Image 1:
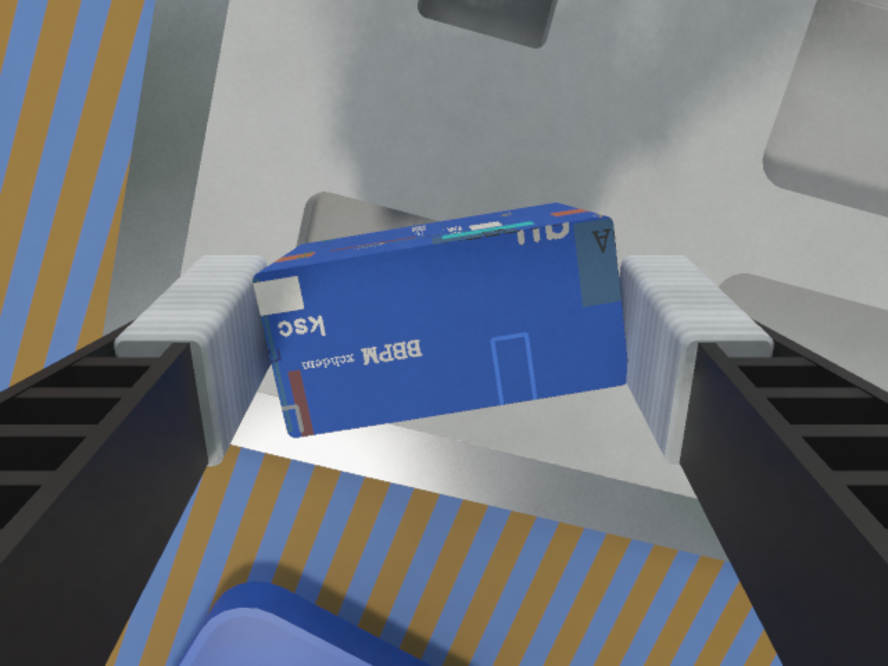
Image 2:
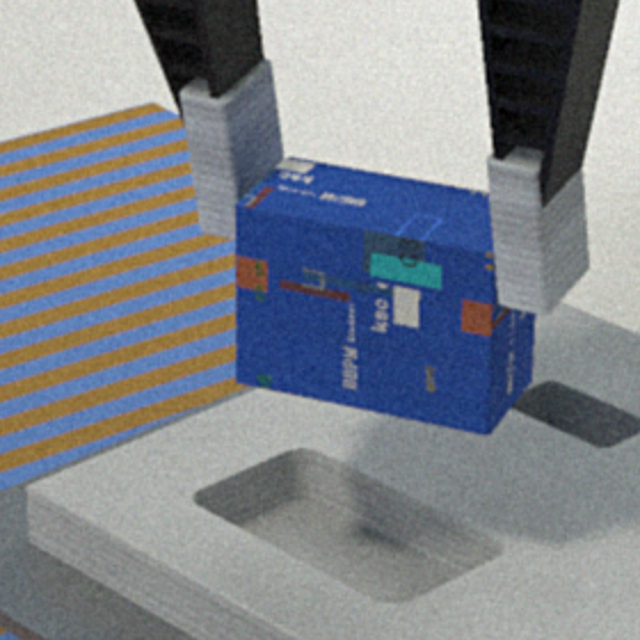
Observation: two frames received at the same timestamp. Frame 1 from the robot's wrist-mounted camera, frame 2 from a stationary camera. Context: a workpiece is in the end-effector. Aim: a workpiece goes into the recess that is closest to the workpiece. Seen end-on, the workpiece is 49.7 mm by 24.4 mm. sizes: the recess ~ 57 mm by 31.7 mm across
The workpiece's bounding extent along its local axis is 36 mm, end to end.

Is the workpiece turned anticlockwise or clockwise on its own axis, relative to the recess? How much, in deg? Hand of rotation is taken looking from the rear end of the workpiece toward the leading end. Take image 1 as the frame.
Anticlockwise, 24 deg

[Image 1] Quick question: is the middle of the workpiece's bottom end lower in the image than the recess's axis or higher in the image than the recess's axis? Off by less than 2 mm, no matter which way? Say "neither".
Higher

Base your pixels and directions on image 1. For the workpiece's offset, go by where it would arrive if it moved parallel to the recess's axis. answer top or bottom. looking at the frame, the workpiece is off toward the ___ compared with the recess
top

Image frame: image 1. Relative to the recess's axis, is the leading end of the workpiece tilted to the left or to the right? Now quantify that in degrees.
Left, 1 deg

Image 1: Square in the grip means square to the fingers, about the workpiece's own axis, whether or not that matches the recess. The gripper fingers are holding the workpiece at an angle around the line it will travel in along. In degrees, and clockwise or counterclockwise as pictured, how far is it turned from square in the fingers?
9 degrees, counterclockwise

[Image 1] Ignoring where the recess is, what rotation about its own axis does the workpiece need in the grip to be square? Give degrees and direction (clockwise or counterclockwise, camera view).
9° clockwise

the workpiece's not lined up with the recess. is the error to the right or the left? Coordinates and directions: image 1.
to the right

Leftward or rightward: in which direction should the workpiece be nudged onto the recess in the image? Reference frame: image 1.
Leftward

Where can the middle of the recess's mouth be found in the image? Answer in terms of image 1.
[415, 286]

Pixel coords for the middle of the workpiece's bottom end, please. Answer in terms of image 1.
[439, 287]

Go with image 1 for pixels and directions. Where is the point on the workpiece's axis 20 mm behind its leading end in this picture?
[442, 308]

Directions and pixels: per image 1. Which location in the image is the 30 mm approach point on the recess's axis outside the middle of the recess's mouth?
[410, 311]

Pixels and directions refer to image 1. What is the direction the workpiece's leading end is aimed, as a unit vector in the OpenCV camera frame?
[-0.03, -0.23, 0.97]

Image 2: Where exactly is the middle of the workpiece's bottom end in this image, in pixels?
[384, 380]

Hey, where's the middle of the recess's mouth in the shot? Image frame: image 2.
[345, 522]

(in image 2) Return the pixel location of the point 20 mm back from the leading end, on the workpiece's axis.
[386, 282]

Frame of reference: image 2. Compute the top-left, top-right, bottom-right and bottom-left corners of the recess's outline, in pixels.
[181, 497], [303, 443], [515, 548], [393, 609]

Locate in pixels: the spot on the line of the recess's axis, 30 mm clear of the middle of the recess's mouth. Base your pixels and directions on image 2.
[345, 378]

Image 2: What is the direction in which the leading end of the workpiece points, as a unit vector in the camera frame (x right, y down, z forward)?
[0.00, 0.91, 0.42]

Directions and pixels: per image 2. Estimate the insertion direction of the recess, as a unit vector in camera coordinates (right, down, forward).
[0.01, 0.92, 0.40]

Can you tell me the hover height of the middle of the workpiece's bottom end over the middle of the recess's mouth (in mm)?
29.1 mm

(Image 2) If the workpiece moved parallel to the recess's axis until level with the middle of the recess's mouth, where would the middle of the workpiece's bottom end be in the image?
[383, 519]

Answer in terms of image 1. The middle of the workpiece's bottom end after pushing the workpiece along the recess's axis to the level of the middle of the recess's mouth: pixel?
[439, 267]

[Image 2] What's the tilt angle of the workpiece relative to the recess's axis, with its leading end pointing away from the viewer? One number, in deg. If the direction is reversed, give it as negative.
1

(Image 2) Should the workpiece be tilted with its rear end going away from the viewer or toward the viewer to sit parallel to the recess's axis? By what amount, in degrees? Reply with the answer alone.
Away, 1 deg
